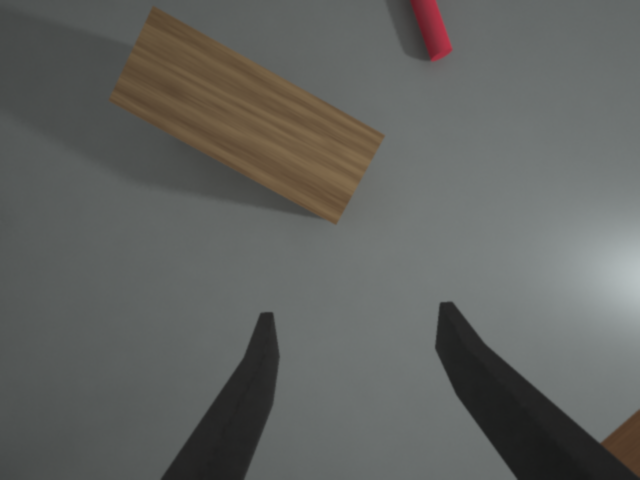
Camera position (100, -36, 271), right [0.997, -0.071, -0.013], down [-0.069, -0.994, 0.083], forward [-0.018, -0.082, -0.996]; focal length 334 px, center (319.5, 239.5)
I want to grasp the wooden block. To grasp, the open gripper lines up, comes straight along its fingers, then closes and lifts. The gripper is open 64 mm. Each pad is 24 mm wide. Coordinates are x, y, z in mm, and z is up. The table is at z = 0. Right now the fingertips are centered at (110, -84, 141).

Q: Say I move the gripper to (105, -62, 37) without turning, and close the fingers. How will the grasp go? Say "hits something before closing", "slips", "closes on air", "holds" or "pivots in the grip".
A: closes on air

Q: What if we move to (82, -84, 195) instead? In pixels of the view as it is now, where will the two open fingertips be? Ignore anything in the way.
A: (128, 426) and (394, 412)

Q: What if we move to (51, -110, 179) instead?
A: (70, 478) and (284, 468)

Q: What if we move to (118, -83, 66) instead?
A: (306, 288) and (408, 282)

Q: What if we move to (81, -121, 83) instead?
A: (247, 363) and (356, 357)

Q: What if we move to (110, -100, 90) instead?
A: (292, 329) and (406, 323)

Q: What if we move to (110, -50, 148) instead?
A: (266, 254) and (439, 243)

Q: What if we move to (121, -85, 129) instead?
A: (305, 324) and (452, 316)

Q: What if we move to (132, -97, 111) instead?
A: (333, 335) and (463, 327)
